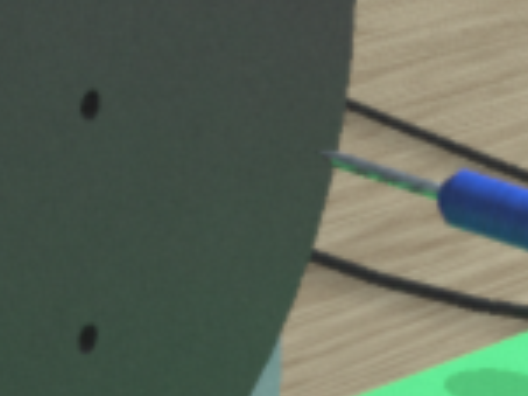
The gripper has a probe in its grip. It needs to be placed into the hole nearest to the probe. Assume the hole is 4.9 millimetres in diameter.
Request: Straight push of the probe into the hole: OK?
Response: Not yet. Tilt the probe's back end 6° toward the top of the picture and 10° nearer to the camera, pivoting on its tip. Move the probe 1 mm nearer to the camera. Then slide it straight in.
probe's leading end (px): x=317, y=153
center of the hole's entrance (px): x=90, y=105
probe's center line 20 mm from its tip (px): x=444, y=194
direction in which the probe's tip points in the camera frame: [-0.87, -0.24, 0.43]
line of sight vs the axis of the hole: 54°
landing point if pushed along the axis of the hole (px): x=93, y=107
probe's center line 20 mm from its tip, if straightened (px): x=438, y=178
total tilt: 11°
